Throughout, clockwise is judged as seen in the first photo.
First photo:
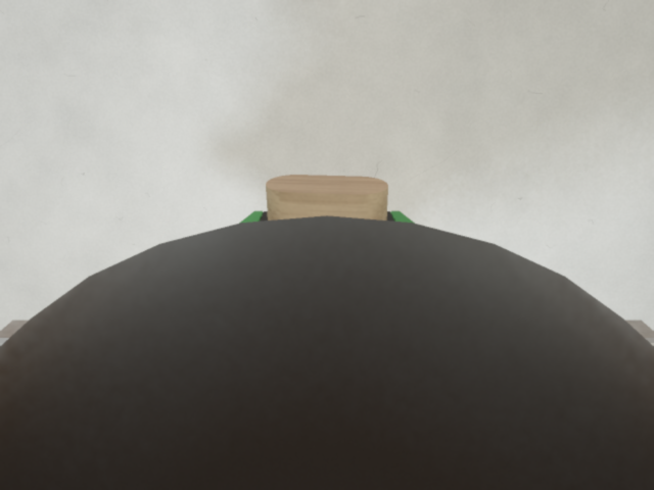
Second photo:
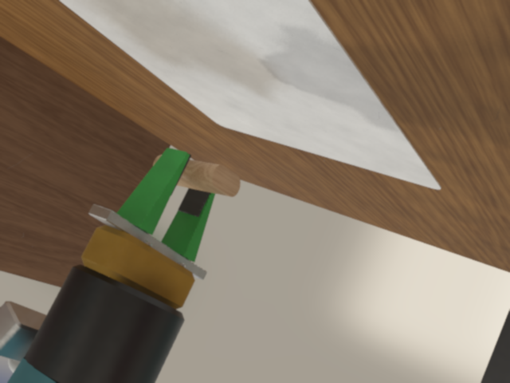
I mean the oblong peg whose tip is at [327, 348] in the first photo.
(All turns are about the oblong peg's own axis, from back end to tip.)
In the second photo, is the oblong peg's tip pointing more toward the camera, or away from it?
Toward
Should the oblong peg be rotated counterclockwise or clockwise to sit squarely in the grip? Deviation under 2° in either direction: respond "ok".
Counterclockwise
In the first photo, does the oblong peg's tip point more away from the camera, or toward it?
Away
